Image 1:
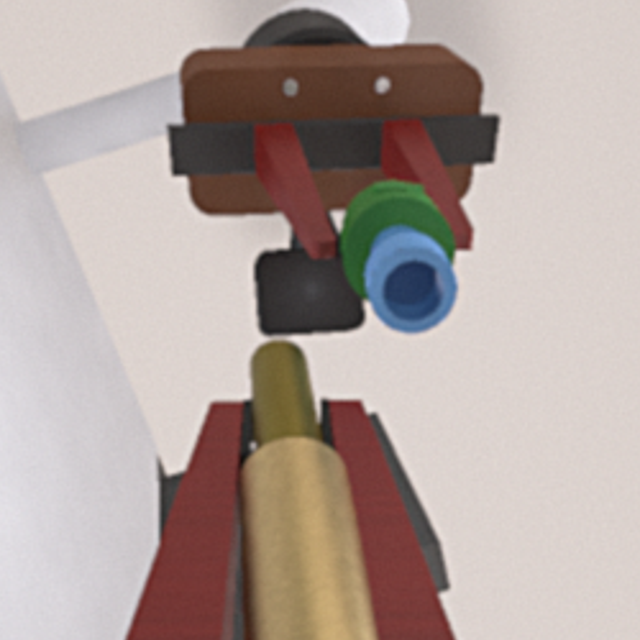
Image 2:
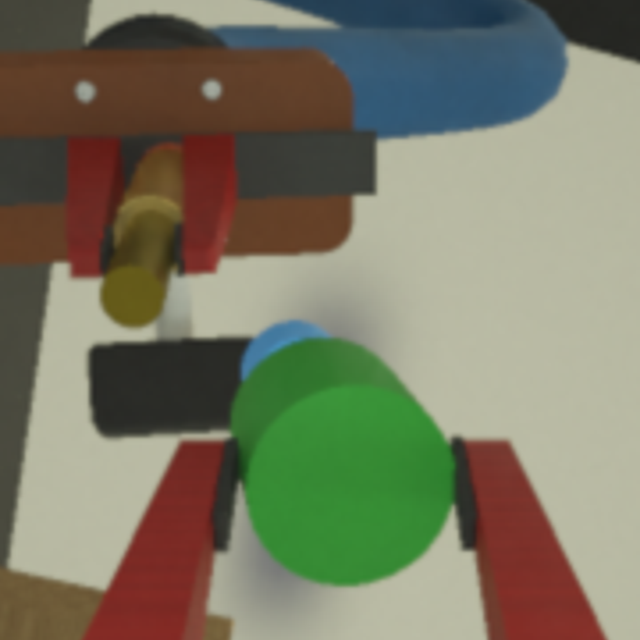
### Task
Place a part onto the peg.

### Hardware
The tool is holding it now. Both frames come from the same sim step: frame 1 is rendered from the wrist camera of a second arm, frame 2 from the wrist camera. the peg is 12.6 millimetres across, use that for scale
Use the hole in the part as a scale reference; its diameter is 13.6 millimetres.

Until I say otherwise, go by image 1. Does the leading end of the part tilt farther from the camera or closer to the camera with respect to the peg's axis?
Closer
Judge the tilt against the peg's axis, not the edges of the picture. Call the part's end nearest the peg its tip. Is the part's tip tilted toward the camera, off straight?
Yes.
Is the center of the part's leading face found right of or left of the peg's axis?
Right
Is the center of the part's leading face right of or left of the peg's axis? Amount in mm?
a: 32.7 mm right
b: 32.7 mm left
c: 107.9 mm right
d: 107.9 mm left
a
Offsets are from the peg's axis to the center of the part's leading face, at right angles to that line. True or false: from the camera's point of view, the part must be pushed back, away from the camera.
True
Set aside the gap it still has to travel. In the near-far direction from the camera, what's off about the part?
It's too near the camera.
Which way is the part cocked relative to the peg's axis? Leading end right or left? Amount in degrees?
3° left
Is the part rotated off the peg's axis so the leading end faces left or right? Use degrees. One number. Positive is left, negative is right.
3
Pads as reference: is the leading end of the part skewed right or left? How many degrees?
9° left
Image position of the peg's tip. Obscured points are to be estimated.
[278, 365]
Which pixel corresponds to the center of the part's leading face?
[413, 291]
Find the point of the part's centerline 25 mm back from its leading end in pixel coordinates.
[403, 266]
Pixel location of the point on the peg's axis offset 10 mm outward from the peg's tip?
[276, 346]
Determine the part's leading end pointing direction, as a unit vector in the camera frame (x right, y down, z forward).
[-0.02, 0.43, -0.90]
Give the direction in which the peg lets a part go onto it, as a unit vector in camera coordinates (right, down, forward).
[0.08, 0.53, -0.84]
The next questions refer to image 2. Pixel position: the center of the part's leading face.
[293, 370]
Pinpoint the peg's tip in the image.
[132, 297]
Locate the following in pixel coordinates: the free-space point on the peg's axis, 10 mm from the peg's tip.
[126, 313]
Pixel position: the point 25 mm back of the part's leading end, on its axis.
[310, 405]
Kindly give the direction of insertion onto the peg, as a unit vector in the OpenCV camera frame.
[-0.07, -0.45, 0.89]
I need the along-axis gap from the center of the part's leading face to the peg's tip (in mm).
9.7
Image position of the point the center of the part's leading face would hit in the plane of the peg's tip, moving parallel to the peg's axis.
[292, 353]
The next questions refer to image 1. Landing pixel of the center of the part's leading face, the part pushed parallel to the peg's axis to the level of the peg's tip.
[421, 308]
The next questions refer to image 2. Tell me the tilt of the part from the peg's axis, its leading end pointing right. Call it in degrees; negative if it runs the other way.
-4
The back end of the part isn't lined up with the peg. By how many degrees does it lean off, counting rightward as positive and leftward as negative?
+4°
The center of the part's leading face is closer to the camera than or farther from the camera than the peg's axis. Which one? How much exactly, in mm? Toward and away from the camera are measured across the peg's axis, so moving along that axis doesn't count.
7.0 mm farther
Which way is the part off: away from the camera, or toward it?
away
